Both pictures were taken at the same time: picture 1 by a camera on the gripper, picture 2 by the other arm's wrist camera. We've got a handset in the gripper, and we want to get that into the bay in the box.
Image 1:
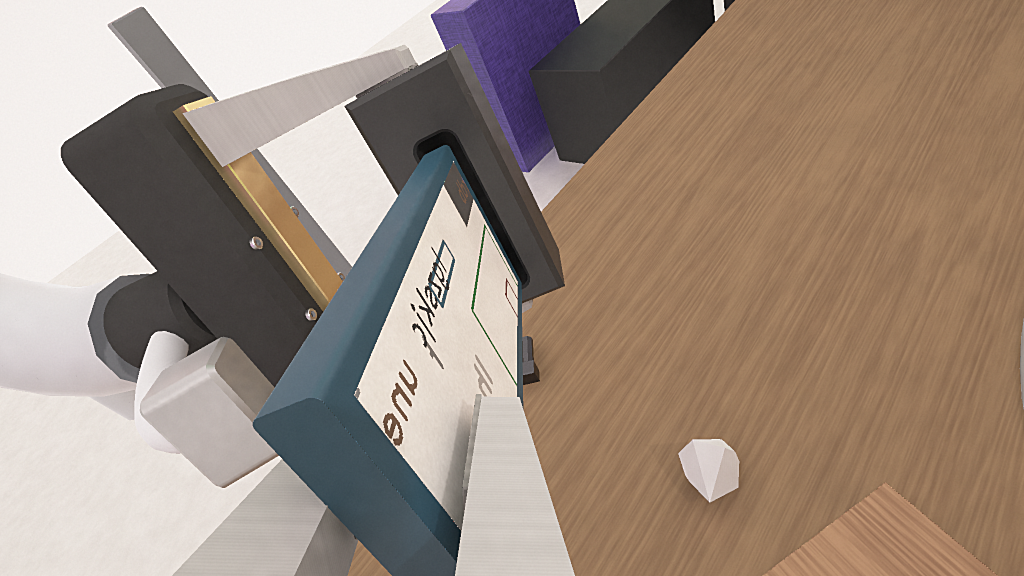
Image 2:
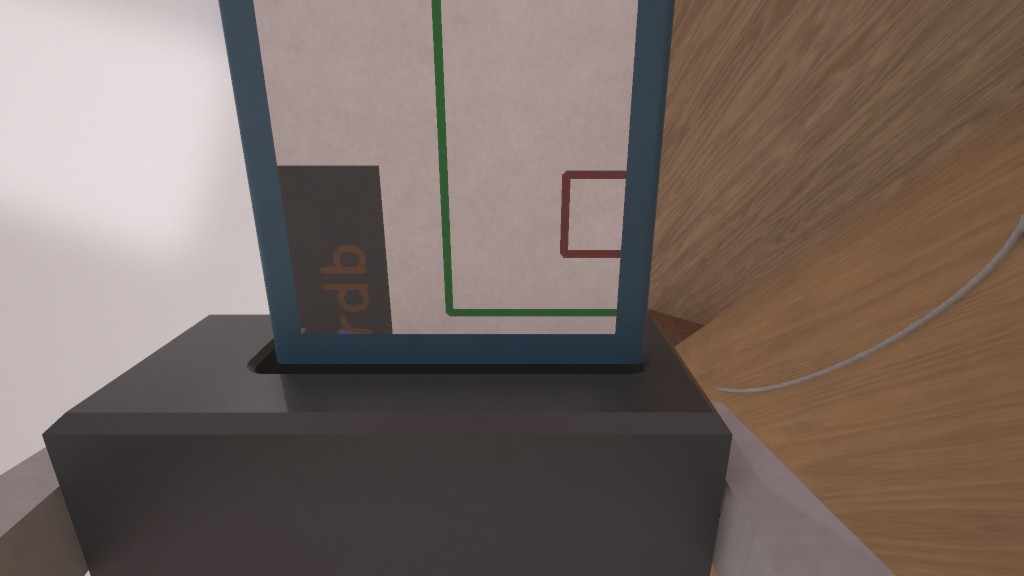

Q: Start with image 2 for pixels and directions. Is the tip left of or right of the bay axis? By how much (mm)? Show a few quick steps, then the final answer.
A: Tip at [462, 350], bay at [452, 350]
Gap along the axis ≈ 0.4 mm
Pushed straight in, it lands at [462, 352]
Its miss has a component of 9.7 px right
Scale that way ≈ 6.26 px/mm
Offset = 9.7 / 6.26 = 1.5 mm
So: Right, 1.5 mm

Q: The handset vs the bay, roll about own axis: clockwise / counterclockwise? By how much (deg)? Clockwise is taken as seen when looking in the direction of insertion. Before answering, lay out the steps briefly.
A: Across its tip, its midline runs from [287, 350] to [637, 350]
Matched to the bay, that would run from [287, 350] to [637, 350]
So it's rolled about 0°
So: 0 degrees

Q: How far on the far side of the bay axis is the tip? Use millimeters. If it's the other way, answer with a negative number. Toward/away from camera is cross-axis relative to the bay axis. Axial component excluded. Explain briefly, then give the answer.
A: Image 2: tip at [462, 350], bay at [452, 350]
Image 1: tip at [475, 225], bay at [475, 219]
Let g be the gap along the axis, d the offset away from image 2's camera, and s the offset to the right in image 2
s ≈ 1.6 mm
In image 2 it looks -0.1 mm out along the axis: 0.9 g + 0.44 d = -0.1
In image 1 it looks 1.8 mm out along the axis: 0.36 g - 0.66 d + 0.66 s = 1.8
Solving: g = 0.3 mm, d = -0.9 mm
So: -0.9

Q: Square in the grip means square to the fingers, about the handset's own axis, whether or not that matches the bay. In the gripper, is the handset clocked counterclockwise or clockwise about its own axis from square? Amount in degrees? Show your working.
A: Across its tip, its midline runs from [287, 350] to [637, 350]
Square in the fingers, that would run from [329, 321] to [637, 388]
So it's rolled about 25° counterclockwise
So: Counterclockwise, 25 degrees
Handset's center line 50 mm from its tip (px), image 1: [460, 297]
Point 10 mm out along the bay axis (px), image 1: [472, 230]
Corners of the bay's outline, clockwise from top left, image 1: [411, 147], [450, 128], [530, 283], [496, 297]
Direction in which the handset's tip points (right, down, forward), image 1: [0.01, -0.47, 0.88]
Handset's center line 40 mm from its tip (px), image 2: [452, 81]
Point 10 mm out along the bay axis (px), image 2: [450, 292]
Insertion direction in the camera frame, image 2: [0.00, 0.95, 0.32]
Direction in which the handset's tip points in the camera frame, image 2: [0.00, 0.95, 0.32]
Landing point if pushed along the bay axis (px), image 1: [475, 224]
